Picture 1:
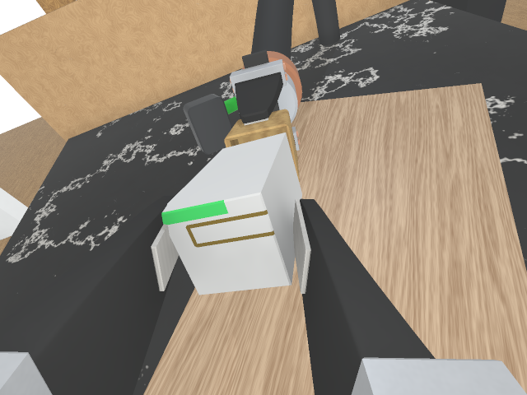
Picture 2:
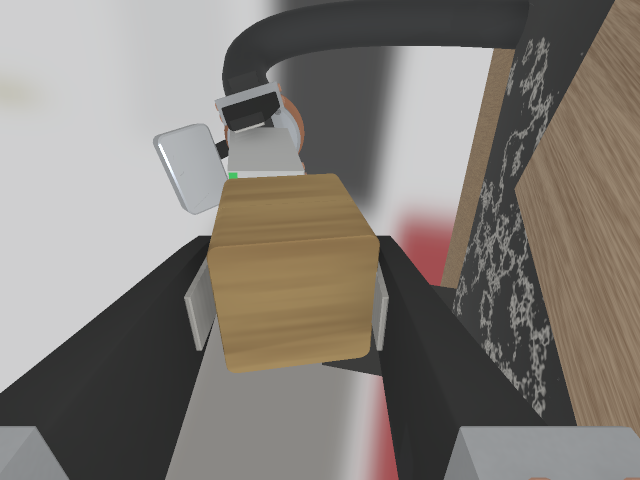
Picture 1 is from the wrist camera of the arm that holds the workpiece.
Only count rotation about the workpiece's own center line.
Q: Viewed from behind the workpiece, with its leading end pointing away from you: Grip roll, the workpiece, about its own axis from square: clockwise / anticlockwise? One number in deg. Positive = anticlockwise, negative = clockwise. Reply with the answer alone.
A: 18

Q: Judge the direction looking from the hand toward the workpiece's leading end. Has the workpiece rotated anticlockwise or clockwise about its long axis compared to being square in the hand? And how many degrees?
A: 18 degrees anticlockwise

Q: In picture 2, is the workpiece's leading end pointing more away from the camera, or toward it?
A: Toward

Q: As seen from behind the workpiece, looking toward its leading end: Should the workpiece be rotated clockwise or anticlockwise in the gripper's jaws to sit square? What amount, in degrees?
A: 18 degrees clockwise
